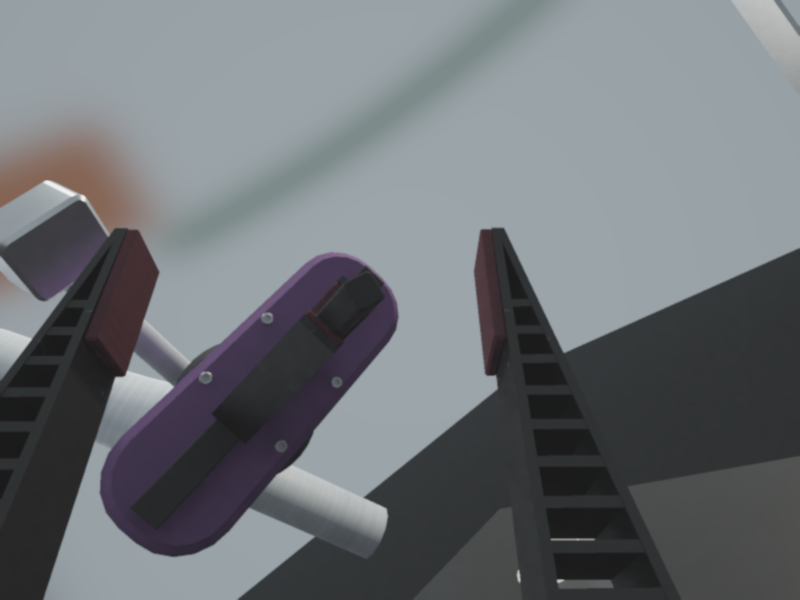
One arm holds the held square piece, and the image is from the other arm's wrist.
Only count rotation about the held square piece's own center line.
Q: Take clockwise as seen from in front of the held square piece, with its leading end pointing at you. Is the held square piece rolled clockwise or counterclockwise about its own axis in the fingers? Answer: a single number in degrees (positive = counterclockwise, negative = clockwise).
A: -17
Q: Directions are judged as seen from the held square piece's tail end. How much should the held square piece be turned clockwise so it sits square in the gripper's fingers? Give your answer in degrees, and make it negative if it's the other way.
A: 17
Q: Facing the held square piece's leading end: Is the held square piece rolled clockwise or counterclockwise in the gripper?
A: clockwise
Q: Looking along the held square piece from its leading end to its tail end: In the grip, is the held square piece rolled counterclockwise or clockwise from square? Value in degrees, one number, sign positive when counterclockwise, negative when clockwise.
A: -17
